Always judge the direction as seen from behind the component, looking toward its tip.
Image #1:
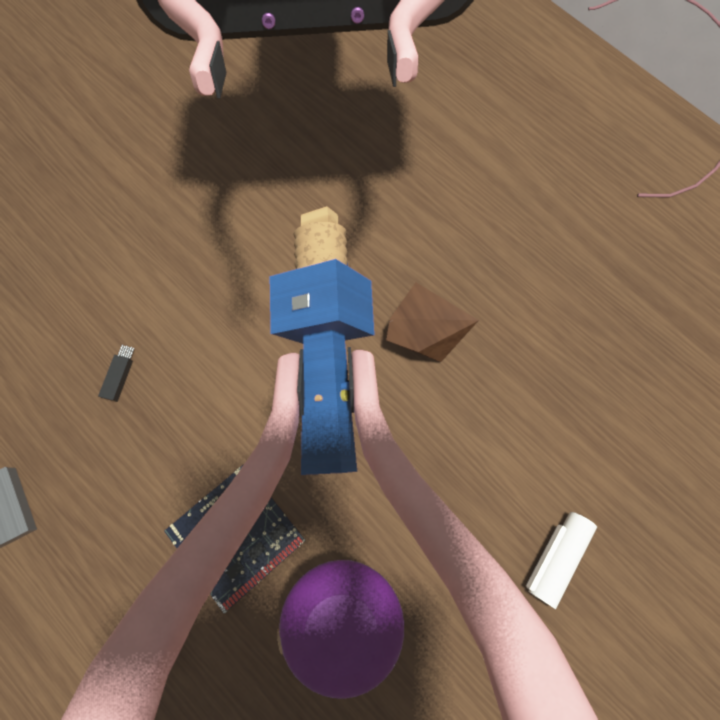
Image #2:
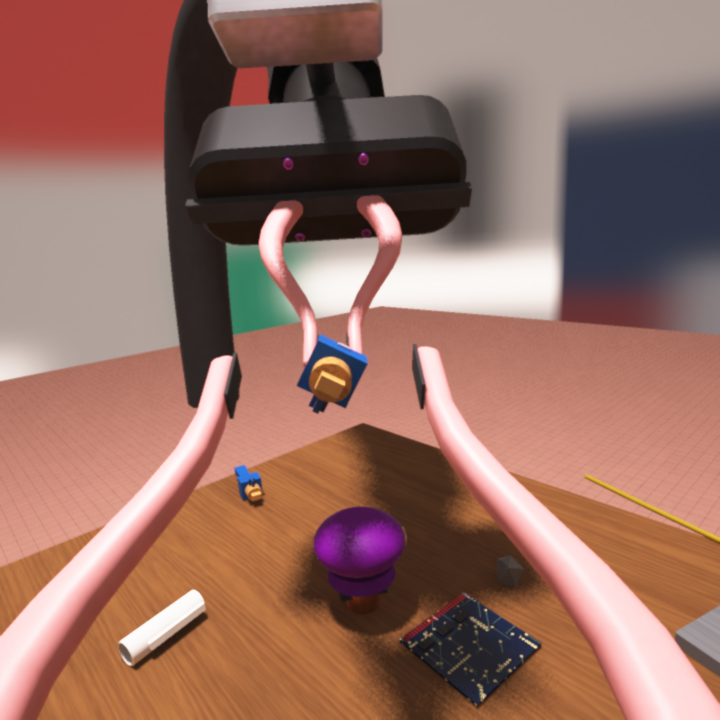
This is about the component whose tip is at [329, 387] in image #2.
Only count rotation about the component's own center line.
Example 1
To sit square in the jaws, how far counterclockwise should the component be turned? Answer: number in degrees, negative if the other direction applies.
-29
